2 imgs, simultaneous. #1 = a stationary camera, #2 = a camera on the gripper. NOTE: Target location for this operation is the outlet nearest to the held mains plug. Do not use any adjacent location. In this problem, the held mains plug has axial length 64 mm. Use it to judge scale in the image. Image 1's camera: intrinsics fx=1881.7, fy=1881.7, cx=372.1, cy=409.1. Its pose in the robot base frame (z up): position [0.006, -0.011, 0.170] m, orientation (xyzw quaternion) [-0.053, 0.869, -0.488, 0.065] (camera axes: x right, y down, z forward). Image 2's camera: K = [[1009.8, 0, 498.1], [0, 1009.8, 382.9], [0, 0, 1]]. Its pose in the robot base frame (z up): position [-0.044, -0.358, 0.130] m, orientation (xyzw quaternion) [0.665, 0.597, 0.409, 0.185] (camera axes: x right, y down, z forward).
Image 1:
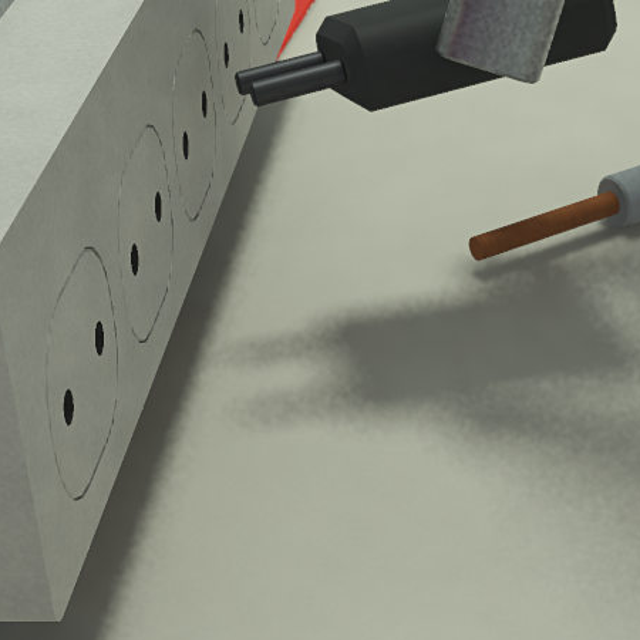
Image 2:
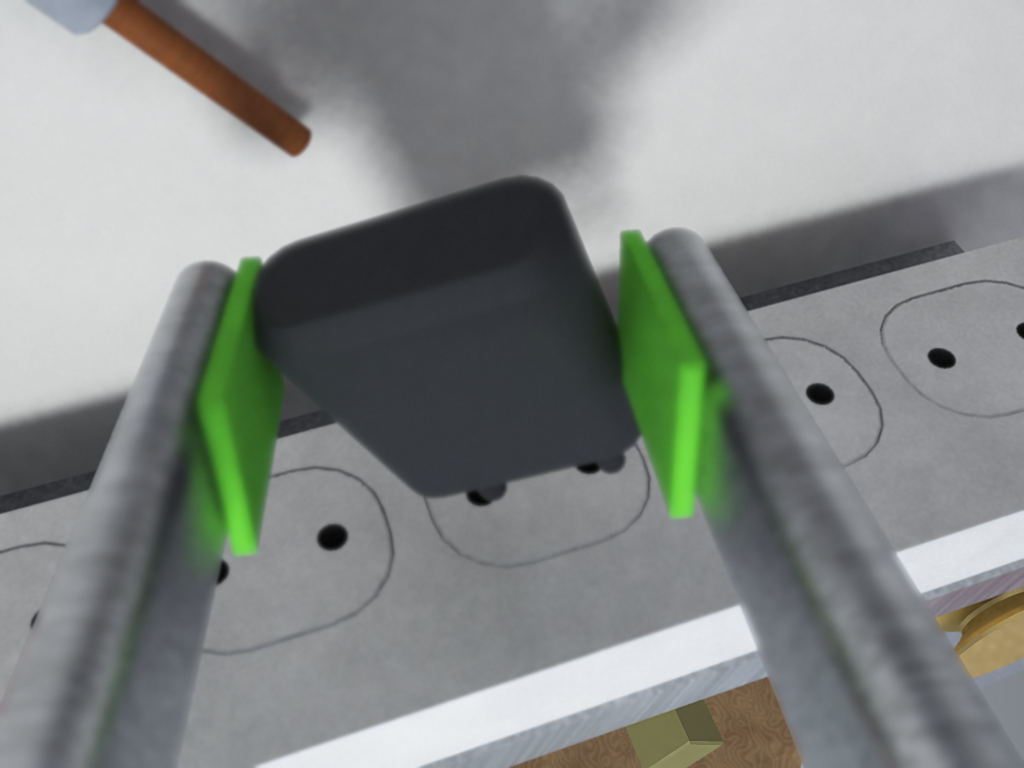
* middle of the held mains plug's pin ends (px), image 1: (244, 89)
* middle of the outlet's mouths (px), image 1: (195, 124)
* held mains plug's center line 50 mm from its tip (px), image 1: (513, 20)
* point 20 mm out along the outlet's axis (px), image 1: (306, 121)
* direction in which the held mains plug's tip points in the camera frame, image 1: [-0.95, 0.27, -0.13]
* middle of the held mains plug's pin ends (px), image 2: (552, 475)
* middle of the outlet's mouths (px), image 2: (535, 477)
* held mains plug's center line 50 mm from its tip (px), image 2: (442, 322)
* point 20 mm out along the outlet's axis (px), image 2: (537, 403)
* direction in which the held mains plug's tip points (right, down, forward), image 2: [0.29, 0.42, 0.86]
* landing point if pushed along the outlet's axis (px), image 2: (551, 508)
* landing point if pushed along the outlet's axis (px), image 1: (190, 91)
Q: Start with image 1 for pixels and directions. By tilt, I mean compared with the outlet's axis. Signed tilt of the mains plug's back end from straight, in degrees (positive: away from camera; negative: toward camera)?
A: +16°
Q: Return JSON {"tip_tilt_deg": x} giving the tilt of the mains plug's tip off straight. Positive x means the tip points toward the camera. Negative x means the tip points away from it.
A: {"tip_tilt_deg": 16}
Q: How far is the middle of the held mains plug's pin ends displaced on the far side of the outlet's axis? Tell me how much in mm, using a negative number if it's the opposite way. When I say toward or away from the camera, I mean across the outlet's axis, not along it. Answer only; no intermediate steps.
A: -2.7
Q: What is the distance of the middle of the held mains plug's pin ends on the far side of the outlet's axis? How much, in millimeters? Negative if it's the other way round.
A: -2.7
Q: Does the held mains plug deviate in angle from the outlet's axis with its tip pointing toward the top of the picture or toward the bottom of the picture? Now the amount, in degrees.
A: down, 13°
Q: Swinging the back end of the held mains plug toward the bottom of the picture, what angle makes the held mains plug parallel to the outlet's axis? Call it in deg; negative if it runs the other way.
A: 13
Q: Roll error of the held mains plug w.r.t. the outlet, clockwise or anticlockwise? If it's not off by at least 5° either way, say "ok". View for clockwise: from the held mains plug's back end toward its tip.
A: clockwise
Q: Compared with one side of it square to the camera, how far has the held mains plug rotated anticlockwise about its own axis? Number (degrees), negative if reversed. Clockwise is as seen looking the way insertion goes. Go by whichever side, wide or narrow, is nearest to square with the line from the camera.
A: 7
